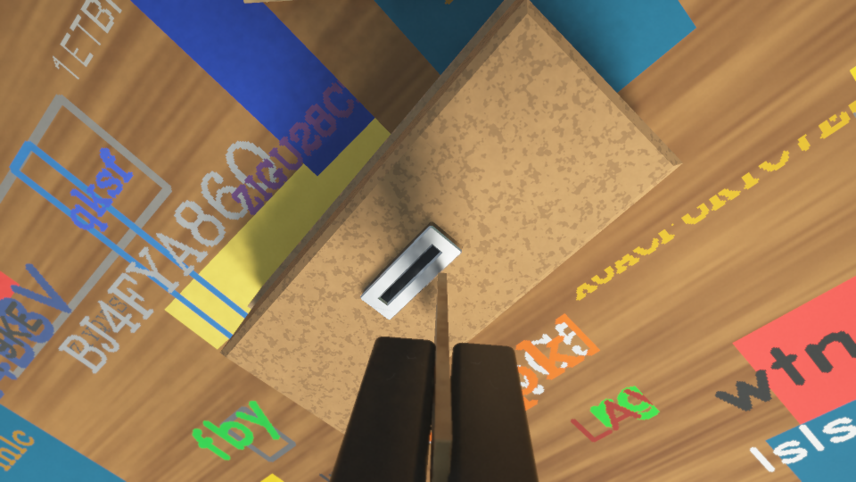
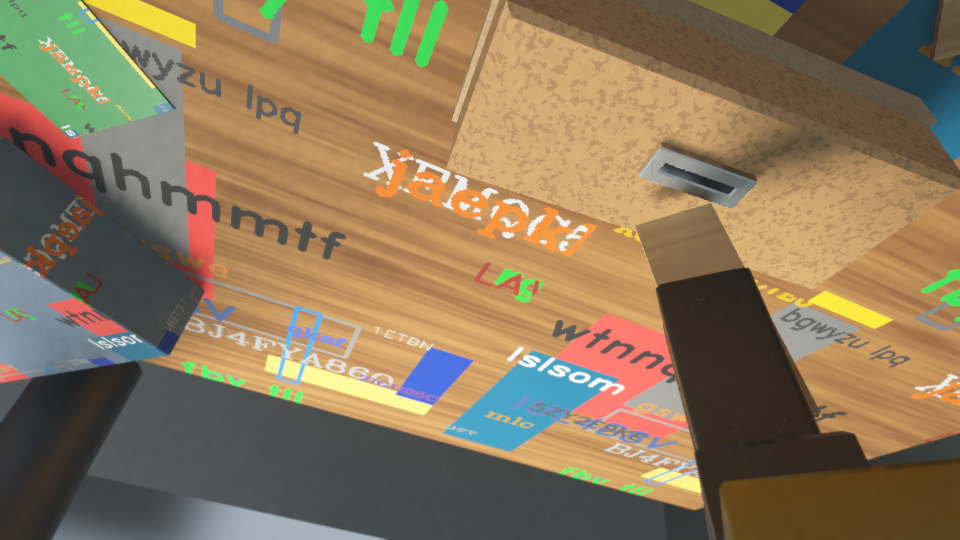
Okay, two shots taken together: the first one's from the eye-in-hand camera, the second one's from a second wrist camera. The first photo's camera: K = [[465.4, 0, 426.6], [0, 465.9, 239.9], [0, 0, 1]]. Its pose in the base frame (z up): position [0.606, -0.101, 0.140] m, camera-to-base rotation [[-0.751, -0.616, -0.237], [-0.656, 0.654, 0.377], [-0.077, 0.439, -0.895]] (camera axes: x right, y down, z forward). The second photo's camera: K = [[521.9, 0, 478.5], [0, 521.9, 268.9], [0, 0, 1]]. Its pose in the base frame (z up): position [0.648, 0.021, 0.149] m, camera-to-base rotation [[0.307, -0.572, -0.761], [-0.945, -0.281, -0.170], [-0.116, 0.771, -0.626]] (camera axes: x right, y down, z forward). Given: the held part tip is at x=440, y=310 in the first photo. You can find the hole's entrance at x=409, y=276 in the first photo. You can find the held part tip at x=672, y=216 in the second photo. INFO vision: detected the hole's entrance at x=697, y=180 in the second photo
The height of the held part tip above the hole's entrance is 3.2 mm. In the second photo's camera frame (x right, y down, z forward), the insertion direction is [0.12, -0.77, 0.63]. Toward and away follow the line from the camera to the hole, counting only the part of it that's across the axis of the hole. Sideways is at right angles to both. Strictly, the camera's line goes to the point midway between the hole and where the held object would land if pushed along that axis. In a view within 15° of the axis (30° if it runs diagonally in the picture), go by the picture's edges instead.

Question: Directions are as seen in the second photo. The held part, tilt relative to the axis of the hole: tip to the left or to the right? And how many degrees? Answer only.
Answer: Left, 10°

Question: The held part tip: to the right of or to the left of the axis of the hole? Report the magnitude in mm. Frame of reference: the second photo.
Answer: Left, 8 mm

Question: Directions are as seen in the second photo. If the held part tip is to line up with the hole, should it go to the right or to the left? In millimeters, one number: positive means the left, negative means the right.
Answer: -8

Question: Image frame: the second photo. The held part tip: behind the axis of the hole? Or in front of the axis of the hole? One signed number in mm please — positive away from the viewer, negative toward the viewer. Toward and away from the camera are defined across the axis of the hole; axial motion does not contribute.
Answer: 8

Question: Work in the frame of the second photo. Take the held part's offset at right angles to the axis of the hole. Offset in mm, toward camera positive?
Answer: -8 mm

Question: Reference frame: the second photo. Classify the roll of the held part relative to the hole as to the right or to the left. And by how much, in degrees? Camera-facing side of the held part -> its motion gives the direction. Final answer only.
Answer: Left, 39°

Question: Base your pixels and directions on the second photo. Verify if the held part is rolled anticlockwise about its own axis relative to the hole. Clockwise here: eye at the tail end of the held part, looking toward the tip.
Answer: Yes
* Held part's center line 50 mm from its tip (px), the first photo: x=439, y=454
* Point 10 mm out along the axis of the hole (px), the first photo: x=404, y=298
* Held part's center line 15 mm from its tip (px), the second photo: x=690, y=257
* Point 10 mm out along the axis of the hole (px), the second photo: x=703, y=207
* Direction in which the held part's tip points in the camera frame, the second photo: [-0.06, -0.76, 0.65]
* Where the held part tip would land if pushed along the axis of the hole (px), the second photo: x=671, y=208
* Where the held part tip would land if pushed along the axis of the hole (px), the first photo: x=440, y=303

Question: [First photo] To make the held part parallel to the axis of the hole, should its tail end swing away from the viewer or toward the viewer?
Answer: Away

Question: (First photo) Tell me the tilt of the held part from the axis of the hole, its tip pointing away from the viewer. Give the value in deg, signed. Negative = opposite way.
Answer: 10

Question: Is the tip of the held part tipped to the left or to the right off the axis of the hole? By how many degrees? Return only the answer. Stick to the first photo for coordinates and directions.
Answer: Left, 1°
